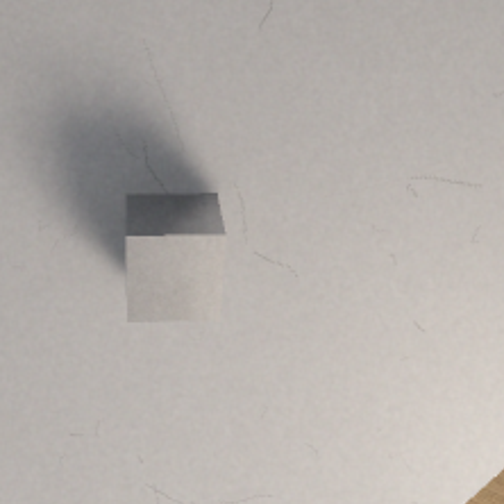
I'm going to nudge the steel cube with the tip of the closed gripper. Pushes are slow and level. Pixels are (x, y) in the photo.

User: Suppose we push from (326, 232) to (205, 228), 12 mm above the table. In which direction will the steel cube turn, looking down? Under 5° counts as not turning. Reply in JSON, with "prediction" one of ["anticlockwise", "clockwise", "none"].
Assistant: {"prediction": "anticlockwise"}
